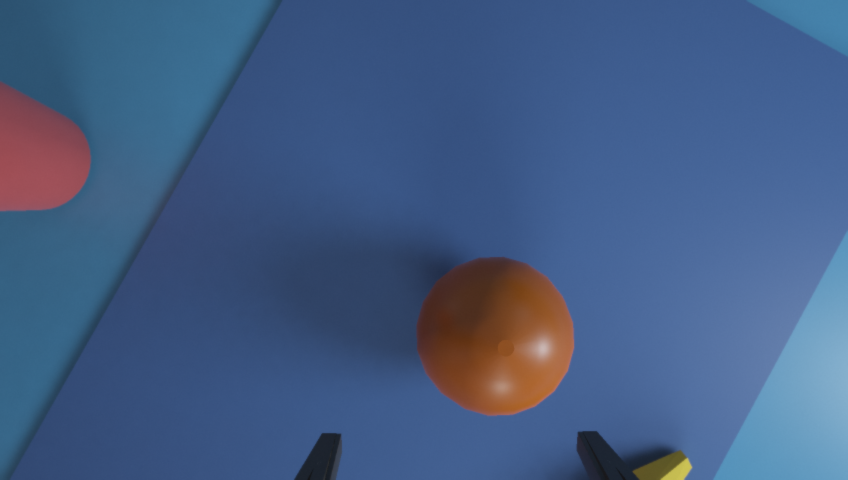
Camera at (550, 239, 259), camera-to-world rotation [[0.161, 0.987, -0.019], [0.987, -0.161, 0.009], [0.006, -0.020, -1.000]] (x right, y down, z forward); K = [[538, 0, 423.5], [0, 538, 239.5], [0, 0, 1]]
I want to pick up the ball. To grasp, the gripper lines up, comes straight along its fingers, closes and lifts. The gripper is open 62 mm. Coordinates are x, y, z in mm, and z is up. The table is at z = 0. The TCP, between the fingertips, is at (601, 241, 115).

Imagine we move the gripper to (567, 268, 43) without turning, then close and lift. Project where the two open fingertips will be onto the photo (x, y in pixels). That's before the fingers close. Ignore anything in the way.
(422, 283) and (577, 282)

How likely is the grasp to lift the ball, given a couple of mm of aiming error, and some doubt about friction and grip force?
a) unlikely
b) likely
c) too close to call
a

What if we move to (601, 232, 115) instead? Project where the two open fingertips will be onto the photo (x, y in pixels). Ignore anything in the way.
(308, 447) and (543, 445)

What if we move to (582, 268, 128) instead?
(432, 365) and (688, 363)

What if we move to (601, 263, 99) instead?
(424, 410) and (634, 408)

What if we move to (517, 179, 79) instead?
(135, 183) and (322, 183)

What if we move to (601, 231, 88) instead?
(323, 415) and (520, 414)

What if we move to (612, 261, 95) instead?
(424, 442) and (629, 440)

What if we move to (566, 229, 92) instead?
(299, 307) and (499, 306)
